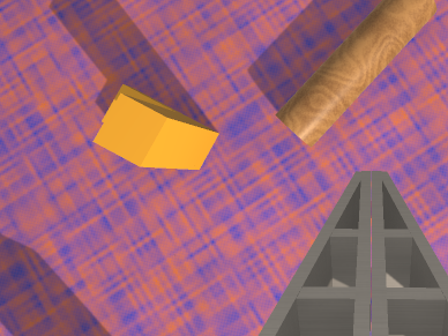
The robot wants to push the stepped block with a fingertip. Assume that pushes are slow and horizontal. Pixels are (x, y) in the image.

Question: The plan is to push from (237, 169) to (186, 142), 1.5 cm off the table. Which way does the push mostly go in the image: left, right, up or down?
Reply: left

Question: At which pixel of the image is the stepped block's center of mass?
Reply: (160, 132)

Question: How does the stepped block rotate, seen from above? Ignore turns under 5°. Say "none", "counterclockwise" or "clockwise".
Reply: none
